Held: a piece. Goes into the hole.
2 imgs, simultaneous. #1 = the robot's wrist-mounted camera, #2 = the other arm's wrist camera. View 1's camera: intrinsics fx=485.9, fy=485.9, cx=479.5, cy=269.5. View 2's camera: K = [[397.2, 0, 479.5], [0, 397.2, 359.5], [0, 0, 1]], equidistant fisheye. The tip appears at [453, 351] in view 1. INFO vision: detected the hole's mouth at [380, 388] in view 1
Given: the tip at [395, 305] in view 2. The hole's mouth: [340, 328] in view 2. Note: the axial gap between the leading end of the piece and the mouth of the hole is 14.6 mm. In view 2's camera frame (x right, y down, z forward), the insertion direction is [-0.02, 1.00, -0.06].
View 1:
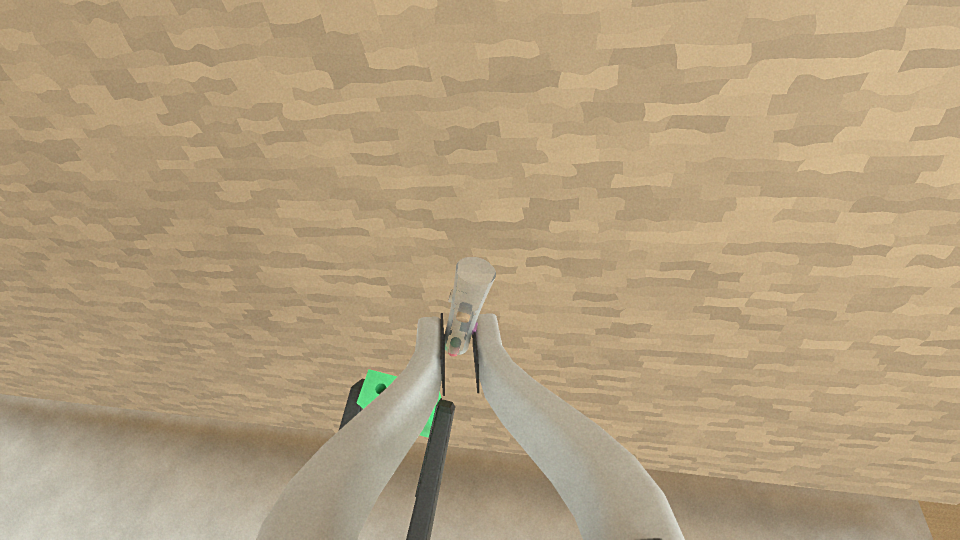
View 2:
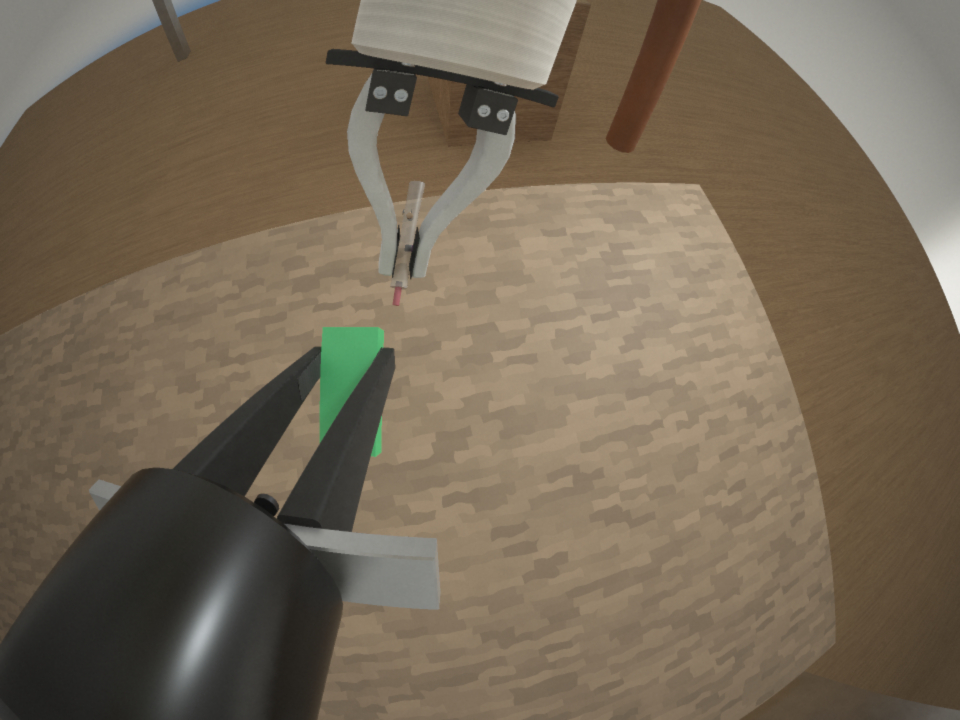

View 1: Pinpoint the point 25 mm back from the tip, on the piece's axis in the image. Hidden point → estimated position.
[459, 330]
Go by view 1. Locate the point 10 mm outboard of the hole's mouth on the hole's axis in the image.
[376, 382]
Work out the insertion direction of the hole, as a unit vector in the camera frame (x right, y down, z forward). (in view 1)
[-0.02, 0.43, 0.90]
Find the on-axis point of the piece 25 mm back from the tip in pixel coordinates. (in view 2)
[403, 258]
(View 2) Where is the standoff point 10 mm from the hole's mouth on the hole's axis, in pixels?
[342, 308]
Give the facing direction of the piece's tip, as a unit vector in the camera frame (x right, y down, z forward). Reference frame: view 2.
[-0.12, 0.99, -0.07]
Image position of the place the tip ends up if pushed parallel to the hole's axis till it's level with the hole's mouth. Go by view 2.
[394, 333]
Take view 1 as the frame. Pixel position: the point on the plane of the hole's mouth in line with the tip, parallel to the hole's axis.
[454, 362]
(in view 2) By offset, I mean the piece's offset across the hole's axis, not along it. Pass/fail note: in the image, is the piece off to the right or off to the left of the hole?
Off to the right
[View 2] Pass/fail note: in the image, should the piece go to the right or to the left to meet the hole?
To the left
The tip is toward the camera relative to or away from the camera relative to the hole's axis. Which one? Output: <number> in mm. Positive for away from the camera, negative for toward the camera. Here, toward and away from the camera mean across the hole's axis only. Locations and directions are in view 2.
9.4
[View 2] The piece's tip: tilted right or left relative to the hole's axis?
left
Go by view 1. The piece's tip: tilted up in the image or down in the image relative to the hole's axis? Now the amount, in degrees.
1.3° up
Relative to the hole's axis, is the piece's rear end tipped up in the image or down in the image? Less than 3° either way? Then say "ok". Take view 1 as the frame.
ok
